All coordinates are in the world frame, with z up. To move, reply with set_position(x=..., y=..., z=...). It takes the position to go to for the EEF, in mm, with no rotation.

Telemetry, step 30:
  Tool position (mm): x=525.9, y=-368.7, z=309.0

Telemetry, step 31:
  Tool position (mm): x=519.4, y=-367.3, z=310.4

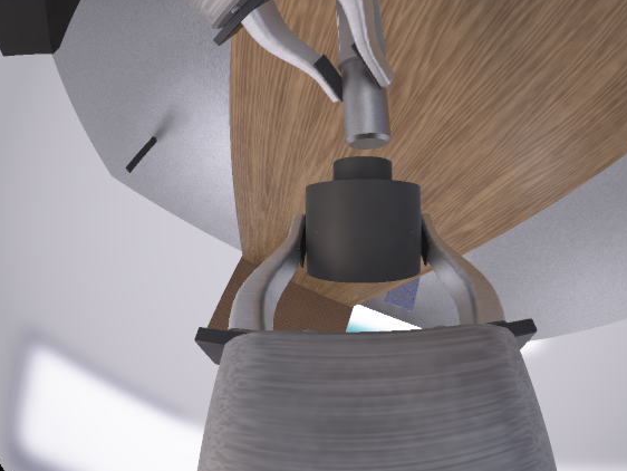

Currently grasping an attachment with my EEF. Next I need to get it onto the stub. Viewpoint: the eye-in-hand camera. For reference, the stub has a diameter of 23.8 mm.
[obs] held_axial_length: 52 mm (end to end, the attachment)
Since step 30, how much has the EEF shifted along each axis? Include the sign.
x=-6.5, y=1.4, z=1.4
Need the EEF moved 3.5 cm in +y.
set_position(x=519.4, y=-332.3, z=310.4)
